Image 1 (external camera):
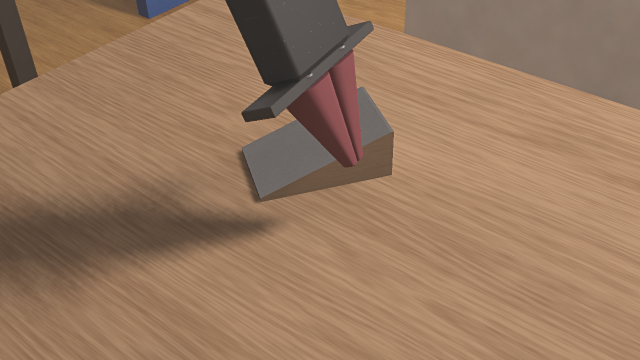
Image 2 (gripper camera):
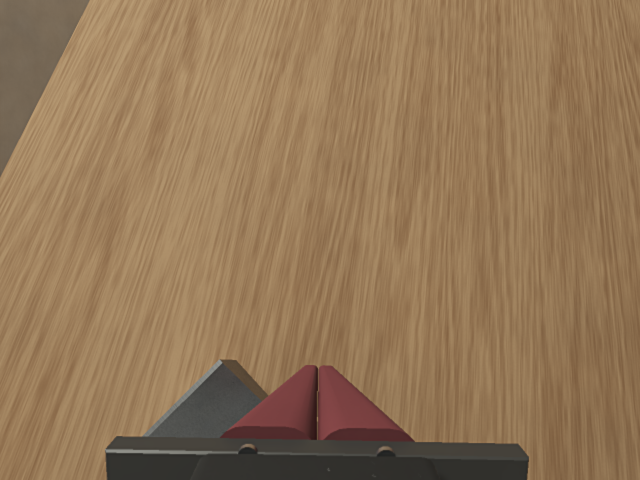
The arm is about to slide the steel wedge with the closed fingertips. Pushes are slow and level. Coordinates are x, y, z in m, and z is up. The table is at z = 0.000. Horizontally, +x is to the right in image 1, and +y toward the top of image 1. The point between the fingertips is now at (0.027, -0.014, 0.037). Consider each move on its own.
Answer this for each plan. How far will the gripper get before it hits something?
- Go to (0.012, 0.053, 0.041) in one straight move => All the way
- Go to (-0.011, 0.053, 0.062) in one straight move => All the way
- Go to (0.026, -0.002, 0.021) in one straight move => All the way
